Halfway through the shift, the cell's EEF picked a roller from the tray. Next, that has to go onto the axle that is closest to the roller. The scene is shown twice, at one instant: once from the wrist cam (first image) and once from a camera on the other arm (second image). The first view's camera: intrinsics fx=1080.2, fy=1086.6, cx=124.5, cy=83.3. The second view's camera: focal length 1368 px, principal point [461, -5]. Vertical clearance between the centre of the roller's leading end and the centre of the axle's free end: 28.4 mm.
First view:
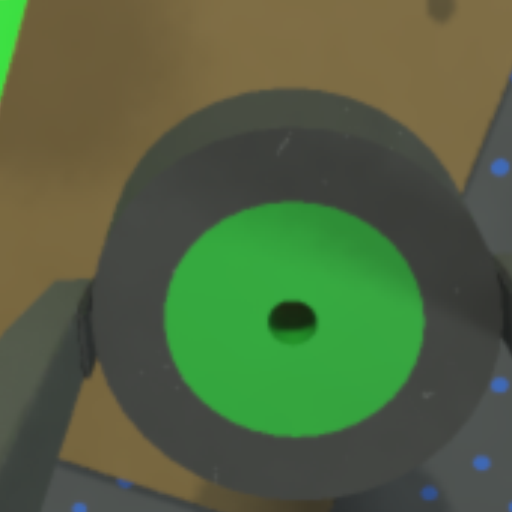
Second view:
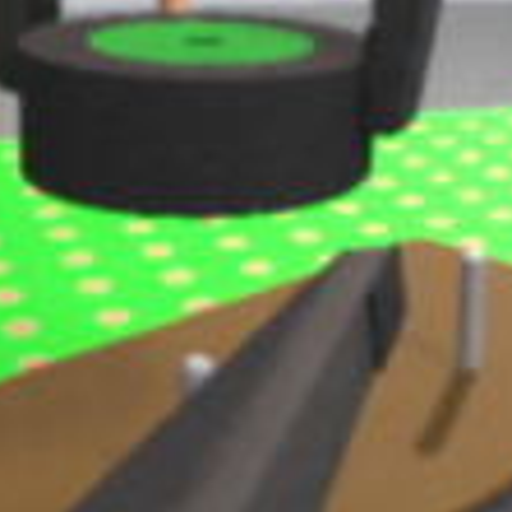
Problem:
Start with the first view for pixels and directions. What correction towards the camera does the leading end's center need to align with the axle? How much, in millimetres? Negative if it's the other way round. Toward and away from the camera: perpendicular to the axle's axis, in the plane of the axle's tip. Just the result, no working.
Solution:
-5.2
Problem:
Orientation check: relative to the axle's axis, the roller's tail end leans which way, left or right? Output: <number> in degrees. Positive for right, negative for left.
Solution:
0
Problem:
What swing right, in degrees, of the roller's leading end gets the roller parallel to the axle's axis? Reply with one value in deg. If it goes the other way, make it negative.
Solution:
0
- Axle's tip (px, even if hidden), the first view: [299, 219]
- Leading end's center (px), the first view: [287, 260]
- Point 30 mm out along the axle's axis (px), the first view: [308, 296]
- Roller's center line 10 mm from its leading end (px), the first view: [289, 290]
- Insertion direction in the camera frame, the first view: [0.11, -0.26, 0.96]
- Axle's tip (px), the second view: [196, 360]
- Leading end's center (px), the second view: [199, 167]
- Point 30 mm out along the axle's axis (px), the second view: [201, 167]
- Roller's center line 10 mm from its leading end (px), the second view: [201, 103]
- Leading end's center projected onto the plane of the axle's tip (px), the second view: [195, 345]
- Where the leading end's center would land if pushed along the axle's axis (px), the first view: [281, 192]
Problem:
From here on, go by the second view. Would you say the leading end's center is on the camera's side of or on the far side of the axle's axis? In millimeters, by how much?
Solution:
5.8 mm to the far side
